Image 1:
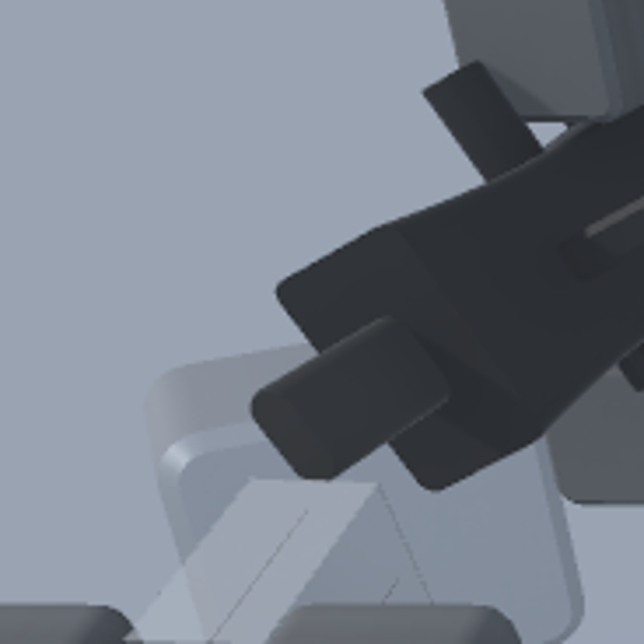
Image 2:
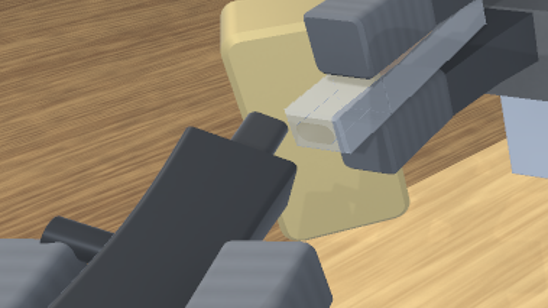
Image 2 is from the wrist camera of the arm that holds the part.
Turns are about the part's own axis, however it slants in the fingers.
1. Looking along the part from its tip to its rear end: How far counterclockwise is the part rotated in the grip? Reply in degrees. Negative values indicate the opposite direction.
26.4
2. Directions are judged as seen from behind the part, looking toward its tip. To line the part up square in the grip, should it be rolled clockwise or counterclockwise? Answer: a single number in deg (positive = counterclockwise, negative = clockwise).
26.4
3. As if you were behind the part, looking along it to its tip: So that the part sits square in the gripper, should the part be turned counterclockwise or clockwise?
Counterclockwise
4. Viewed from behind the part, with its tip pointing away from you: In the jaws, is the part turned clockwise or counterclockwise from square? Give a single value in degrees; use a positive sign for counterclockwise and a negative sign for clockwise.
-26.4
